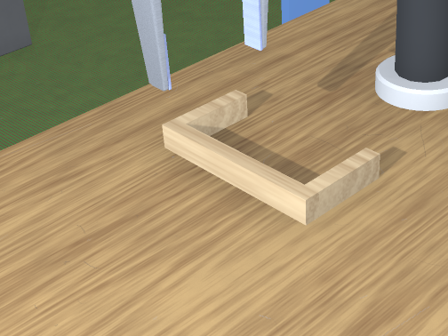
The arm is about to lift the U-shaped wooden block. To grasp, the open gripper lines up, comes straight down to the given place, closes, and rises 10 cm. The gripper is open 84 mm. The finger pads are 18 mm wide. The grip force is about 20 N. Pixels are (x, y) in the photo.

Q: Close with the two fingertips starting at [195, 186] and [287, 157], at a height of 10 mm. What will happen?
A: It's held firmly, and lifts cleanly.
